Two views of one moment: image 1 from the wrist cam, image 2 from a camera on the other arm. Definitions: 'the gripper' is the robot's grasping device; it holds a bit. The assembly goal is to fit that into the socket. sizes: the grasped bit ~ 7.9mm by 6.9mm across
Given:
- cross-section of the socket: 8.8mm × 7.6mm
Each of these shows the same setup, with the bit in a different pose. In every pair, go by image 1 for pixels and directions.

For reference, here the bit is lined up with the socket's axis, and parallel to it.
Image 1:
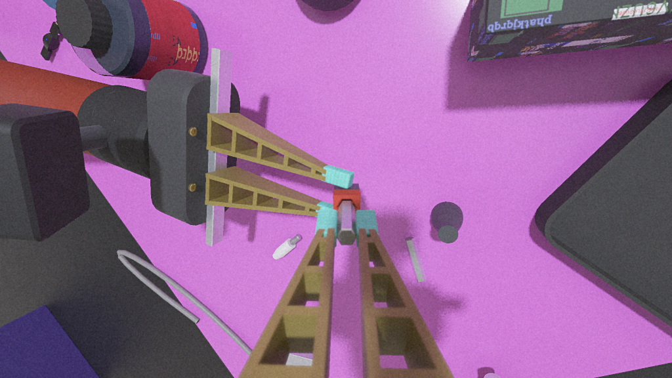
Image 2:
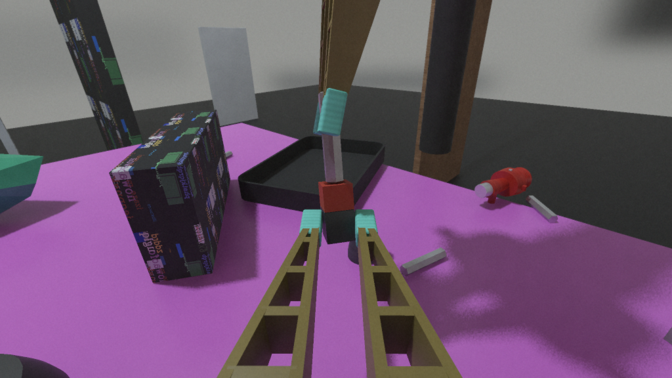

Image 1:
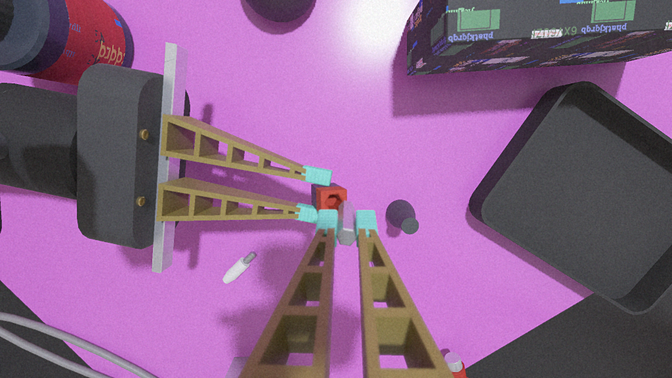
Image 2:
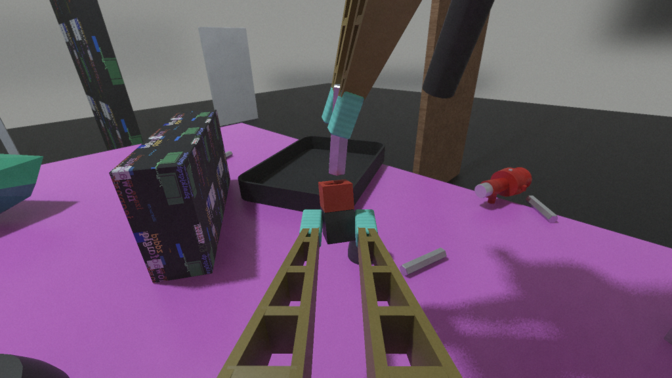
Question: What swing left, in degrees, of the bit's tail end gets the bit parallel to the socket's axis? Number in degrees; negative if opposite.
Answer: -18

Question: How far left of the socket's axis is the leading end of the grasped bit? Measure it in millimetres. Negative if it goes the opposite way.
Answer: -5.3
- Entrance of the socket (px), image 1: x=334, y=202

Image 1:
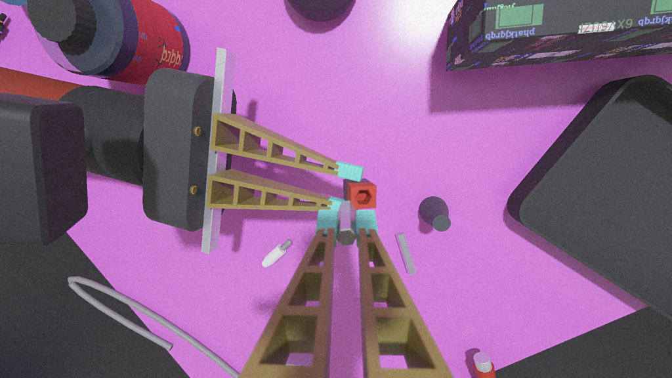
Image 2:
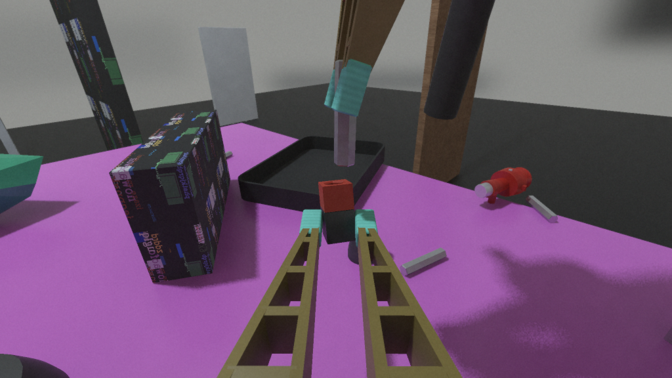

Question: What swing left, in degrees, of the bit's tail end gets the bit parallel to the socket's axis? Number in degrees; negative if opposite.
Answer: -11

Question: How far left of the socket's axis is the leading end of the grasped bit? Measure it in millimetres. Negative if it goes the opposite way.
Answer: +10.7
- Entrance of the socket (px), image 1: x=363, y=197
